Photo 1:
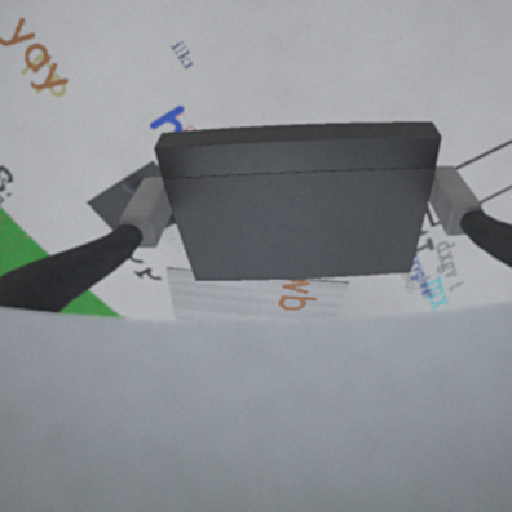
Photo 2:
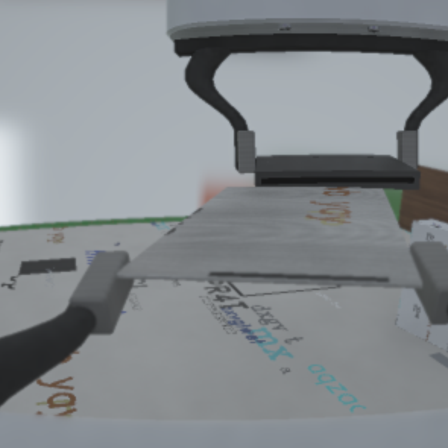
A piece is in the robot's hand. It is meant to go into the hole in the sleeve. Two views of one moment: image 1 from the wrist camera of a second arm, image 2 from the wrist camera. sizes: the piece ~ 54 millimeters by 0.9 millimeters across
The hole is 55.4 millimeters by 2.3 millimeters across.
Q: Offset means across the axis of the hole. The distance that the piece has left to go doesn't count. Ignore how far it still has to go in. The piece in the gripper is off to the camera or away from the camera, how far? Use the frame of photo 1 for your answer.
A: Away from the camera, 3 mm.

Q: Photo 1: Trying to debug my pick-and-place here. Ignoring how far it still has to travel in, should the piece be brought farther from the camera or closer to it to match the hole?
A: Closer

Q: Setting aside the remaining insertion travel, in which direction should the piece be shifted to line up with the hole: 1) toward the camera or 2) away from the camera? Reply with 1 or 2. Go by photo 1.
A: 1

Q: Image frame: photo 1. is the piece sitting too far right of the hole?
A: no

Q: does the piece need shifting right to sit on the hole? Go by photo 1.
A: yes

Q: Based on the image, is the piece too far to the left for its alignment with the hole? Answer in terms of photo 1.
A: Yes

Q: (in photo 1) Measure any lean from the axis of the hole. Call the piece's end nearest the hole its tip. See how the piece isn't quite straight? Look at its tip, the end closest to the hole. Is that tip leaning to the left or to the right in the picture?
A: Right

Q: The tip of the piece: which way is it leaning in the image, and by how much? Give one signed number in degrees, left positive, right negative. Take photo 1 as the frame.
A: -10°
